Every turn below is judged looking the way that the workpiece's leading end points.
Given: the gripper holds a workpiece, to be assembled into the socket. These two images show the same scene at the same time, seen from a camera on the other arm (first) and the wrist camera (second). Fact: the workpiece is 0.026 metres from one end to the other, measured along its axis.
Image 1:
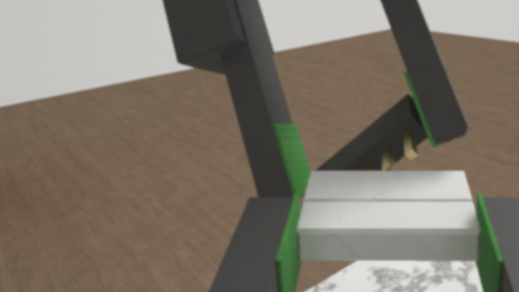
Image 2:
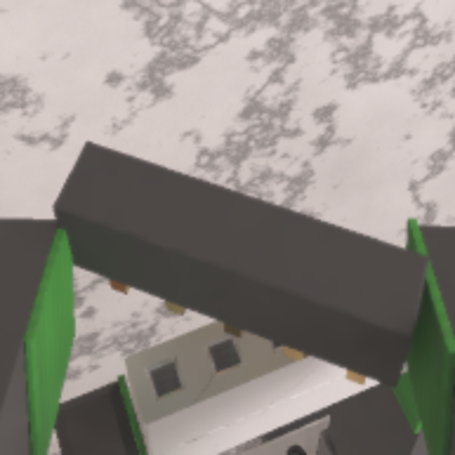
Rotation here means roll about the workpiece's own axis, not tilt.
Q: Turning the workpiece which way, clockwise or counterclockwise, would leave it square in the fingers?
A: Counterclockwise

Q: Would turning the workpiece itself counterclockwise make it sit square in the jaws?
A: Yes
